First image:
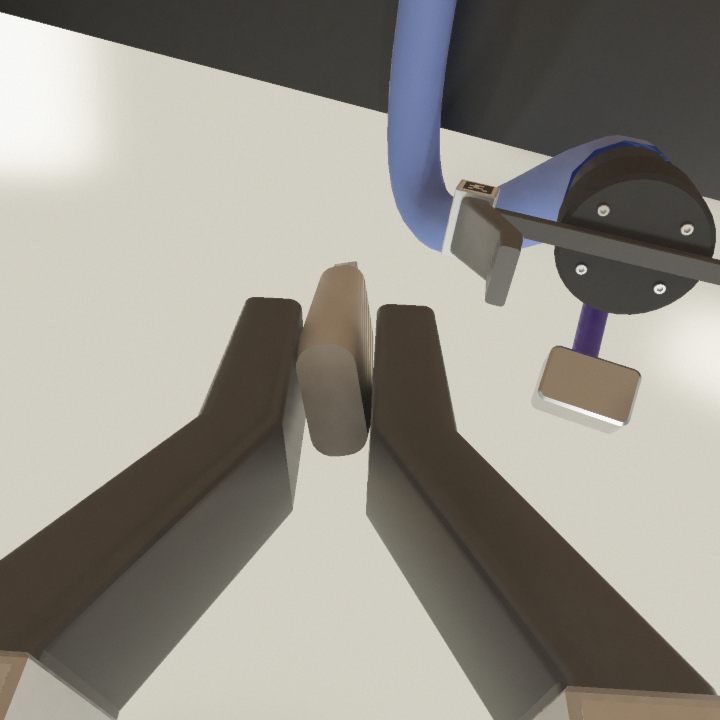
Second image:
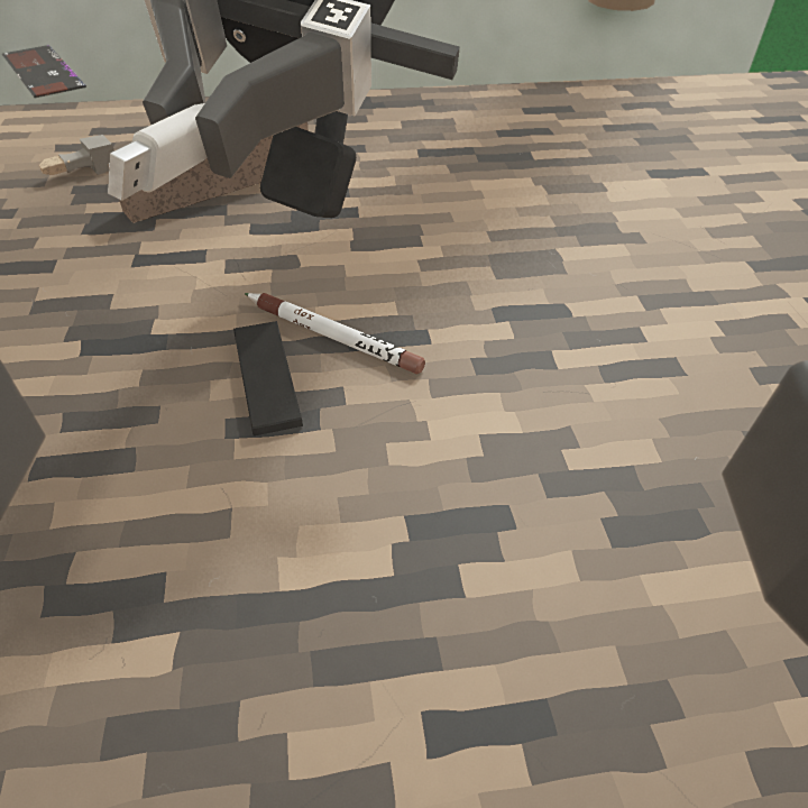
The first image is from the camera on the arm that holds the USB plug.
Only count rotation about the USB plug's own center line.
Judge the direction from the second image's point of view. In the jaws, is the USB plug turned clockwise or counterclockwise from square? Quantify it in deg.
11° clockwise
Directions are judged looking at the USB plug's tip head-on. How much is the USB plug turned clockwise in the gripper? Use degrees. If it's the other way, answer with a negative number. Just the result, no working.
11
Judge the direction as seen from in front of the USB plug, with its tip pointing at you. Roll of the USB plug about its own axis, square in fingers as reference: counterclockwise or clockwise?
clockwise
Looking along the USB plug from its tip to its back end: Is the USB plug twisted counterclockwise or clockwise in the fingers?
clockwise
